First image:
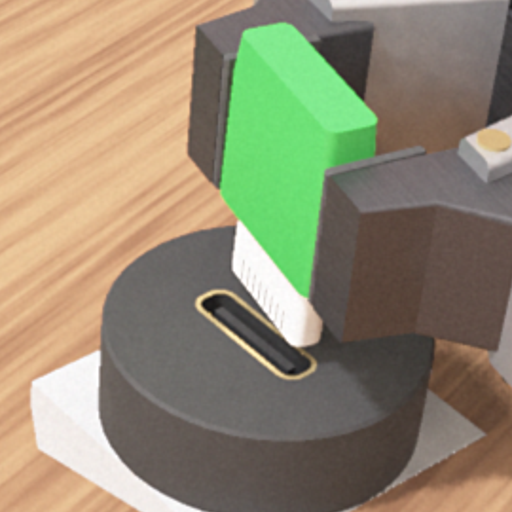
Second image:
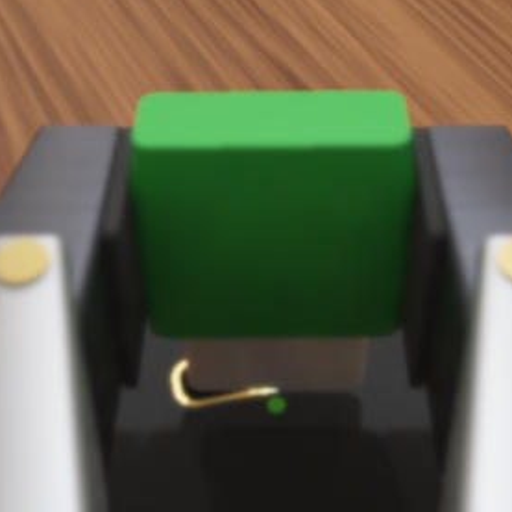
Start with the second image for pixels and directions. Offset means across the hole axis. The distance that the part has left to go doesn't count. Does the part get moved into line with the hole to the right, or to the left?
left

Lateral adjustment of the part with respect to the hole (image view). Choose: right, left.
Left

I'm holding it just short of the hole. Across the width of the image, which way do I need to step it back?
To the left.

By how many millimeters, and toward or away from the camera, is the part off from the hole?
3.5 mm toward the camera.

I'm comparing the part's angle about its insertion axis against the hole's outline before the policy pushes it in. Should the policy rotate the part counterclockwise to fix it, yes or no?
Yes.

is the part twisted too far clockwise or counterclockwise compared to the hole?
clockwise

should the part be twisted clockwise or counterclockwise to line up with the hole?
counterclockwise
